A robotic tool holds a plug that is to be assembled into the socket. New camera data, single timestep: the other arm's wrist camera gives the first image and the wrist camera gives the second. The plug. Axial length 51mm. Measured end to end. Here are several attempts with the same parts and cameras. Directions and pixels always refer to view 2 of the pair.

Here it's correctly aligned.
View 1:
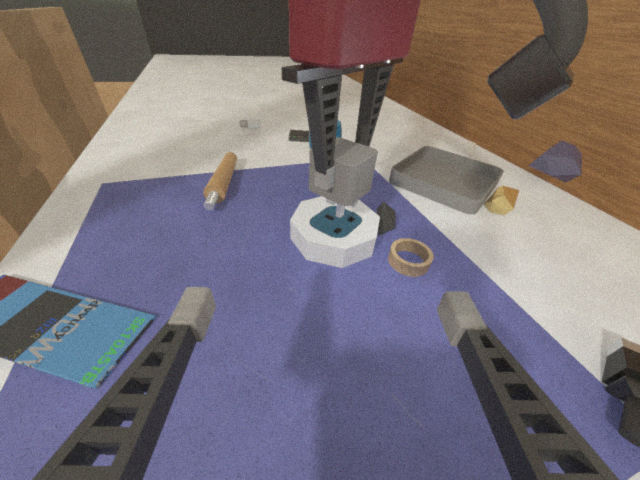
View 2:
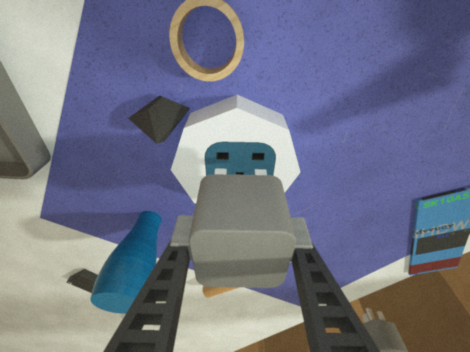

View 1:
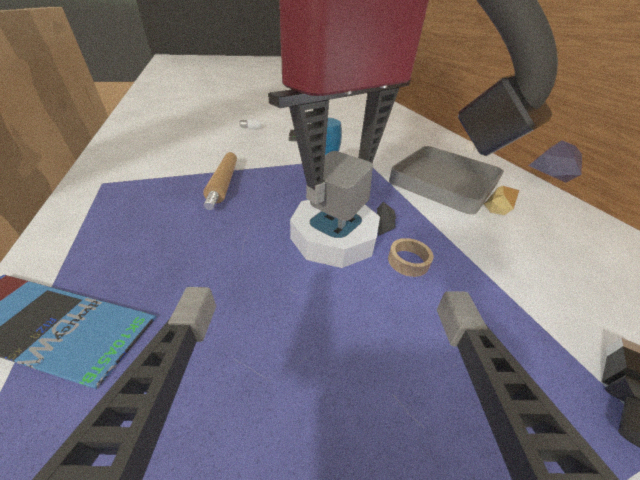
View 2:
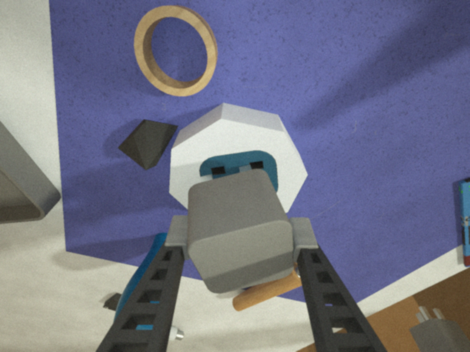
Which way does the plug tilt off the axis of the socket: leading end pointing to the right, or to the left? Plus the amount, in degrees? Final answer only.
left, 10°

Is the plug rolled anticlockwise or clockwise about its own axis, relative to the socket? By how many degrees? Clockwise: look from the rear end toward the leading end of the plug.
anticlockwise, 1°

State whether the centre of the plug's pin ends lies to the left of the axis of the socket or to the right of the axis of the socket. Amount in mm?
left, 6.2 mm

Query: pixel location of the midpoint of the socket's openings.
(239, 180)

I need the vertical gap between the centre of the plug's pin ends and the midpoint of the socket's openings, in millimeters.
2.4 mm

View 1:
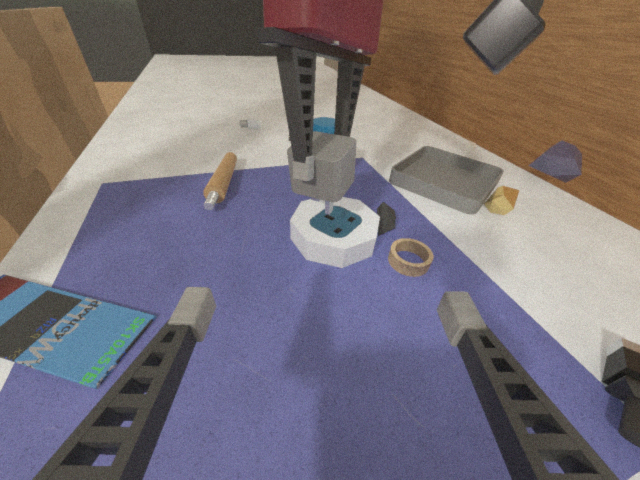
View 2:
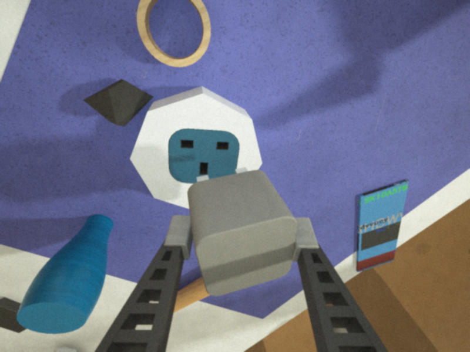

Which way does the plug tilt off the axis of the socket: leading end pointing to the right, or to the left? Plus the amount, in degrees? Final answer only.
left, 5°

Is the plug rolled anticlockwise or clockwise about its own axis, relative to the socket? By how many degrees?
anticlockwise, 12°

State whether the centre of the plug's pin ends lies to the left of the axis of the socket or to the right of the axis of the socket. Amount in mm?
right, 8.9 mm

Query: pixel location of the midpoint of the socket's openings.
(204, 158)

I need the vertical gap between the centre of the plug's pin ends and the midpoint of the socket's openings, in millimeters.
21.7 mm

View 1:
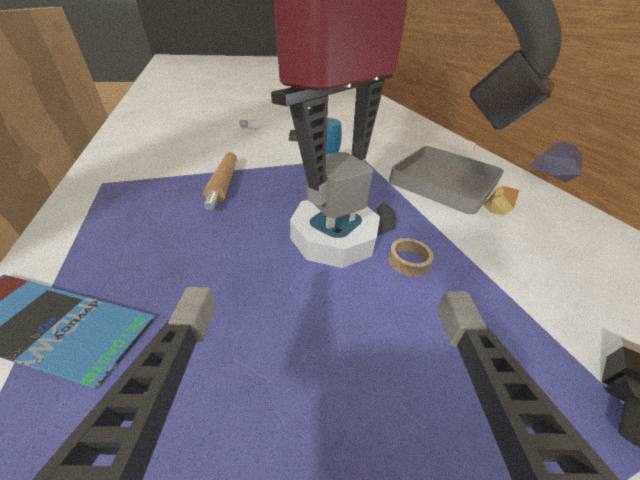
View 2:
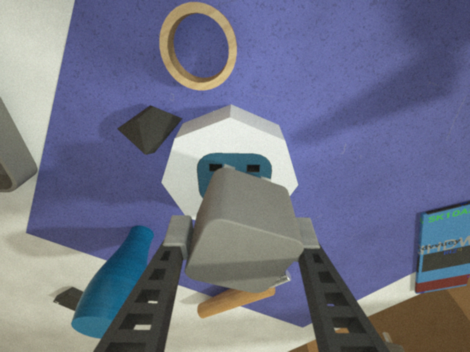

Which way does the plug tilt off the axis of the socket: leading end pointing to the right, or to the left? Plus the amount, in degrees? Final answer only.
right, 1°

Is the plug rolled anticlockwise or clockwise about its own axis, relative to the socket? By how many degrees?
clockwise, 20°

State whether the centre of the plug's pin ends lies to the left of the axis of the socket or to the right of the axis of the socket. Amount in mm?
right, 3.7 mm

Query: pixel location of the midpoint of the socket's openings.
(234, 181)

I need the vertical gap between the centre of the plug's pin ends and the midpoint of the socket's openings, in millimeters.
5.0 mm

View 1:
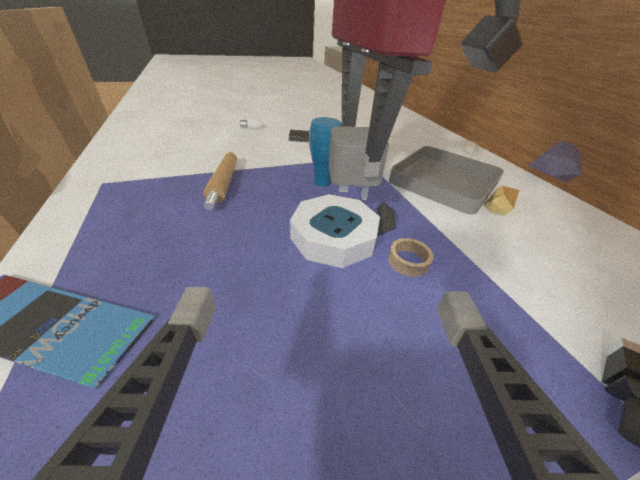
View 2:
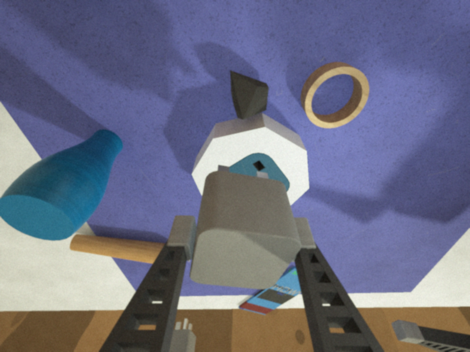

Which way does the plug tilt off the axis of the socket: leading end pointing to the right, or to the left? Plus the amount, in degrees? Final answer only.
left, 1°

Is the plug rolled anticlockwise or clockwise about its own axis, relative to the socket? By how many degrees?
anticlockwise, 41°

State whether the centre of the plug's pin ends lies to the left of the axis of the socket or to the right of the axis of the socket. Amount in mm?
left, 11.4 mm

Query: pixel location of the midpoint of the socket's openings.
(256, 182)

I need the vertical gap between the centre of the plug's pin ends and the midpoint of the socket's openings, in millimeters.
21.4 mm
